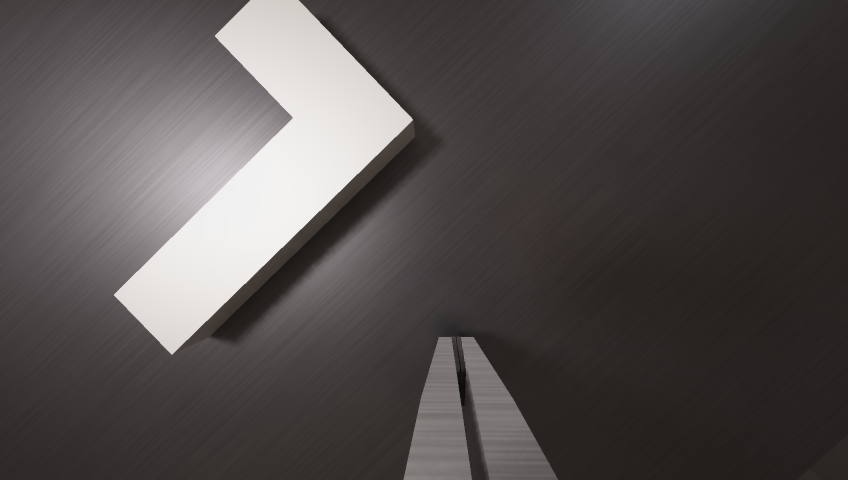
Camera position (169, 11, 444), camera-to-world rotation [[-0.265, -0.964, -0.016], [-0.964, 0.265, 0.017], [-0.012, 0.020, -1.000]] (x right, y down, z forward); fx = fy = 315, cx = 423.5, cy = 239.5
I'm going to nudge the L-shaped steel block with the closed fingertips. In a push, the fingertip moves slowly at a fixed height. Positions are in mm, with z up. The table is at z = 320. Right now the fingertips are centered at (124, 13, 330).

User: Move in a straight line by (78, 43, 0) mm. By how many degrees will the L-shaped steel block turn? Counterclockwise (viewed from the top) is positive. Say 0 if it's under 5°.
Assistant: 0

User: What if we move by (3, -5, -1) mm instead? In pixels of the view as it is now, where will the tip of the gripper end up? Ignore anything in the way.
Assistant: (466, 341)
